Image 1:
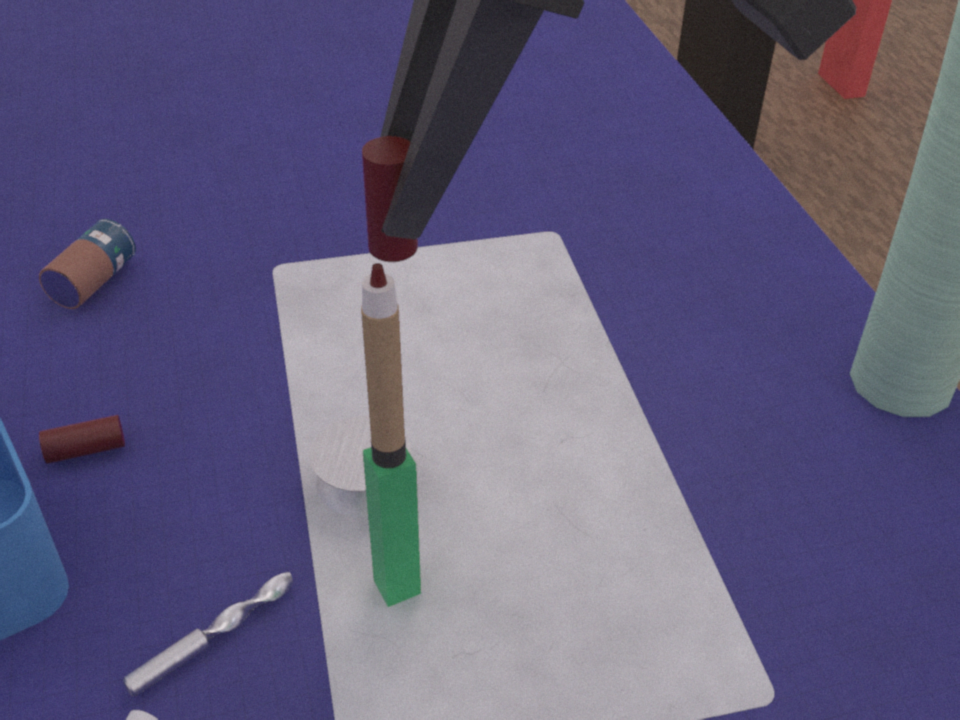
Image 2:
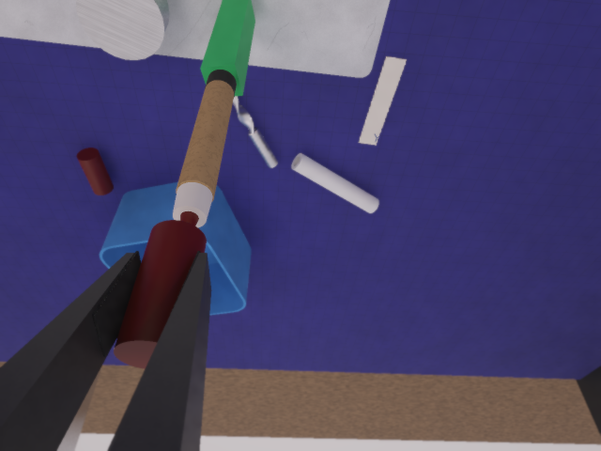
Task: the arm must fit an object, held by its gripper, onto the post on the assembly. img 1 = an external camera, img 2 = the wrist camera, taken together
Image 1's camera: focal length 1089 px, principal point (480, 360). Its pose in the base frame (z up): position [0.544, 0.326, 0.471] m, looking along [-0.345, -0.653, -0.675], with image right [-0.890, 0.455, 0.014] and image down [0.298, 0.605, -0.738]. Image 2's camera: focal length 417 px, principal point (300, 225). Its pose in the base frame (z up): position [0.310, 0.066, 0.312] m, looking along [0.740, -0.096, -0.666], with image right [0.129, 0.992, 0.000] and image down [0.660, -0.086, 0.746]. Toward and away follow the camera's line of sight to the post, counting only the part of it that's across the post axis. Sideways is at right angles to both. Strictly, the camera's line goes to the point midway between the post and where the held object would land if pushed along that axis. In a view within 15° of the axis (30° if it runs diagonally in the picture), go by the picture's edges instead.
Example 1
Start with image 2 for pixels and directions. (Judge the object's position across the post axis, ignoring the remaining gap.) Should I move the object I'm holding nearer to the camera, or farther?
I should move it farther.

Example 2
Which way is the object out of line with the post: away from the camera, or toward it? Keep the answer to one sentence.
It is out of line toward the camera.

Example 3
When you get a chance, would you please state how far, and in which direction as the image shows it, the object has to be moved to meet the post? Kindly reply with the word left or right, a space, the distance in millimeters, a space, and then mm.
right 1.9 mm

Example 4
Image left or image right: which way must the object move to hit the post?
Image right

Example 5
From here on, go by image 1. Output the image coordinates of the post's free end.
(377, 266)

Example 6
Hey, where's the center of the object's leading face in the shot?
(393, 247)

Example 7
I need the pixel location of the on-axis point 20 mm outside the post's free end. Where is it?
(374, 224)

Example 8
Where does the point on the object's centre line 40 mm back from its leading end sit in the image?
(388, 158)

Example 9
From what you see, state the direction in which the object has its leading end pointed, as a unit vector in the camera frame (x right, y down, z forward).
[-0.01, 0.74, 0.67]

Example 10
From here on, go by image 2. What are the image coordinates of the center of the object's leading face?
(179, 237)

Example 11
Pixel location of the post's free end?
(185, 233)

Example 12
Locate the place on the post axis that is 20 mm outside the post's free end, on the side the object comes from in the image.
(175, 277)

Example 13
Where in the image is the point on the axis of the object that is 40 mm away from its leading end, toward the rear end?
(152, 344)

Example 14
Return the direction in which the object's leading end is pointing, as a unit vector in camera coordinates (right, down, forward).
[0.00, -0.75, 0.67]

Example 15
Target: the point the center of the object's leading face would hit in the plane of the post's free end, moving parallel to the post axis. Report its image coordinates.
(183, 221)

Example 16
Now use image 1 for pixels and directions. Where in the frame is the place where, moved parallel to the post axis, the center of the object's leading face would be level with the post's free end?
(393, 263)
